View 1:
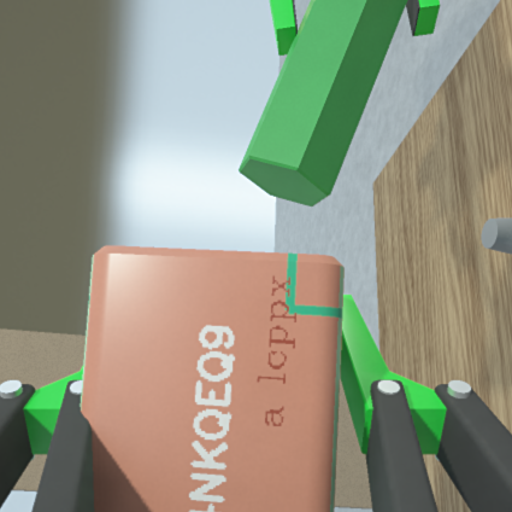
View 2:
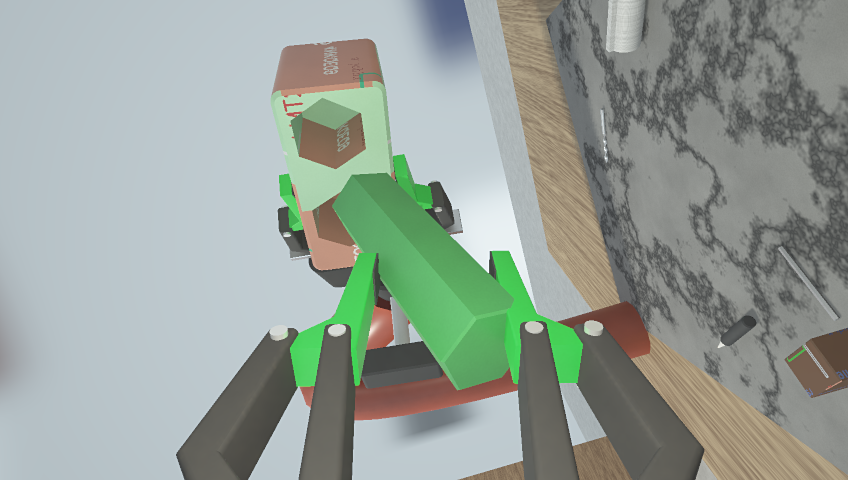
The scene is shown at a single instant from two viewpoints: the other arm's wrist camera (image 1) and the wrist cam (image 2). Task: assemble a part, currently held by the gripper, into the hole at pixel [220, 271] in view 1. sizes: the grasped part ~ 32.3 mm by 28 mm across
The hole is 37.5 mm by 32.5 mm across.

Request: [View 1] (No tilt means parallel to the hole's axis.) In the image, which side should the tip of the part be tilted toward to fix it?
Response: Right

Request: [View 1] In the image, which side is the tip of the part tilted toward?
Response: Left

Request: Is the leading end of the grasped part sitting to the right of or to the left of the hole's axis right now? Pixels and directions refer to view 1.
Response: right

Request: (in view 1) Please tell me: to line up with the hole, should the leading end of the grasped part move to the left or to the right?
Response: left

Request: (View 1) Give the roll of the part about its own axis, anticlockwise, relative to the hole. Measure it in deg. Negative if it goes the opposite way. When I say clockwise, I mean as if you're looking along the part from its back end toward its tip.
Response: 17

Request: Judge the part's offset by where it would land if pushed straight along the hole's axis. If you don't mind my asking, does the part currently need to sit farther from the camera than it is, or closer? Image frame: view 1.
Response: closer

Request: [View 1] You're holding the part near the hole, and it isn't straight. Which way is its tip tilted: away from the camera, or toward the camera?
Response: toward
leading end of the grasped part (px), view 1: (282, 184)
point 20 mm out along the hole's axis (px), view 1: (225, 195)
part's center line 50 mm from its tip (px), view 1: (337, 49)
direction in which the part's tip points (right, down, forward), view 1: [-0.38, 0.91, -0.15]
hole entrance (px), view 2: (345, 220)
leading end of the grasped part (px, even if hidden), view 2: (366, 202)
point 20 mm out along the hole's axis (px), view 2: (346, 244)
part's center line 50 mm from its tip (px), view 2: (414, 260)
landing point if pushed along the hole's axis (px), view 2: (362, 164)
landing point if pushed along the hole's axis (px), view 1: (276, 287)
